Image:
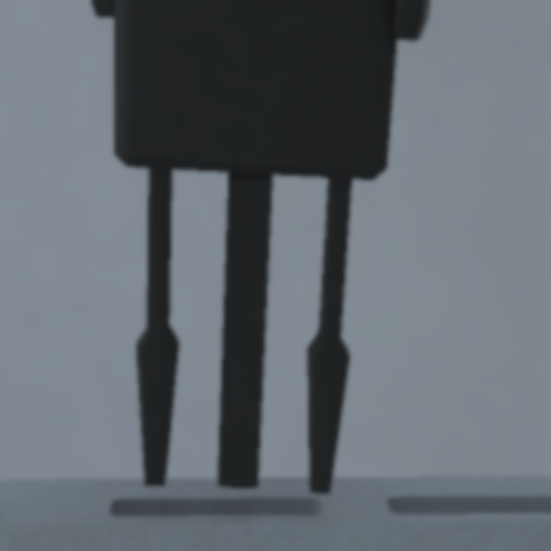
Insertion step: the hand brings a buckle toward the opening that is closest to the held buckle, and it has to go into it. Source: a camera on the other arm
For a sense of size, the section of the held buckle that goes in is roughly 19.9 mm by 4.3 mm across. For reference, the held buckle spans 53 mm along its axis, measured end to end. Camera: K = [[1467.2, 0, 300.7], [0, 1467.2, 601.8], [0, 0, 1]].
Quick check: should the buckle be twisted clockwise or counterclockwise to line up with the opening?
counterclockwise
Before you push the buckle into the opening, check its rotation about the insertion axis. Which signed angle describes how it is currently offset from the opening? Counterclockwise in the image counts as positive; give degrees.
-2°
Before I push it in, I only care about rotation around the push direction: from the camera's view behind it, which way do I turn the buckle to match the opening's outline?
Counterclockwise
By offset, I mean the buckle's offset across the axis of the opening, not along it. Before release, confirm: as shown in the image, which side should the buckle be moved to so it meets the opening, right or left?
Left
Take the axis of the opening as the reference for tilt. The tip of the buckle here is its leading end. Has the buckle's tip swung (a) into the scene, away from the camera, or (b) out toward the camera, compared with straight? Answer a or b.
a
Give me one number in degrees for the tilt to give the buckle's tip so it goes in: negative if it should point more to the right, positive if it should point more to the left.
-2°
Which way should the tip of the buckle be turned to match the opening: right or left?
Right
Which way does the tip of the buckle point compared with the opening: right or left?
Left
